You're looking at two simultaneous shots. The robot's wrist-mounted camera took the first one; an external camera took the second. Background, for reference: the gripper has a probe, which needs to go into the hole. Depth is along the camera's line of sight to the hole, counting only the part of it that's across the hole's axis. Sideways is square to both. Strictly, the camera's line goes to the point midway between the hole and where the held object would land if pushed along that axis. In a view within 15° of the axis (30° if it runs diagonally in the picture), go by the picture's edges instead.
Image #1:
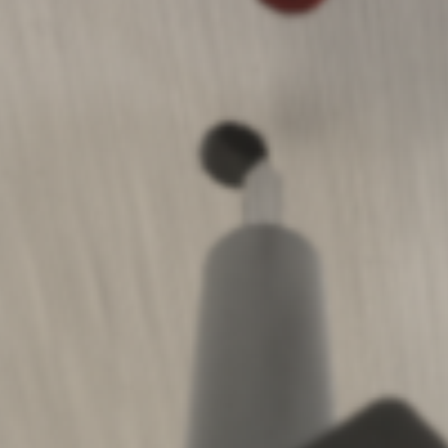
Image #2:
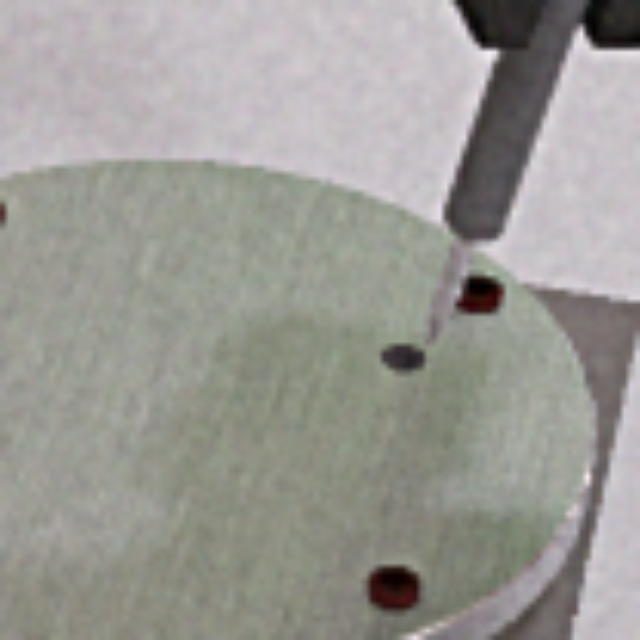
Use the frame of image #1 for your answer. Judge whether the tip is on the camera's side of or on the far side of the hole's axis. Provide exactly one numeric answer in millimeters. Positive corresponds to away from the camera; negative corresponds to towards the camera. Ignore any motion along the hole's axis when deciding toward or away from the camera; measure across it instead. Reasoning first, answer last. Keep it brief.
Image #1: tip at (264, 162), hole at (233, 155)
Image #2: tip at (429, 345), hole at (403, 358)
Let g be the gap along the axis, d the offset away from image #1's camera, and s the offset to the right in image #1
s ≈ 2.4 mm
In image #1 it looks -0.8 mm out along the axis: 0.44 g + 0.9 d - 0.02 s = -0.8
In image #2 it looks 1.9 mm out along the axis: 0.81 g - 0.43 d - 0.4 s = 1.9
Solving: g = 2.5 mm, d = -2.0 mm
Answer: -2.0

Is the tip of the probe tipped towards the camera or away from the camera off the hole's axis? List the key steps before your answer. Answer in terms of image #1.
Tip at (264, 162)
30 mm back along its center line: (262, 354)
If it were straight, that would be at (161, 352)
The difference has a component of 42.6 px towards the camera
At about 14.0 px/mm, that's 42.6 / 14.0 = 3.0 mm
Its rear end leans asin(3.0 / 30) = 6° that way, so its tip points away from the camera
Answer: Away

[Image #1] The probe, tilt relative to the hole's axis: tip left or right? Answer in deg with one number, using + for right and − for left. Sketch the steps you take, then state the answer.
Tip at (264, 162)
30 mm back along its center line: (262, 354)
If it were straight, that would be at (161, 352)
The difference has a component of 88.0 px right
At about 16.91 px/mm, that's 88.0 / 16.91 = 5.2 mm
Its rear end leans asin(5.2 / 30) = 10° that way, so its tip points left
Answer: -10
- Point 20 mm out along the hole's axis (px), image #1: (168, 264)
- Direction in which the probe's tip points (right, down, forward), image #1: [0.00, -0.32, 0.95]
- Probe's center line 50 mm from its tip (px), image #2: (543, 24)
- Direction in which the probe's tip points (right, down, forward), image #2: [-0.25, 0.61, 0.75]
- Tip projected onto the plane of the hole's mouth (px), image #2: (427, 361)
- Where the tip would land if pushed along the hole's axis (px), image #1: (270, 150)
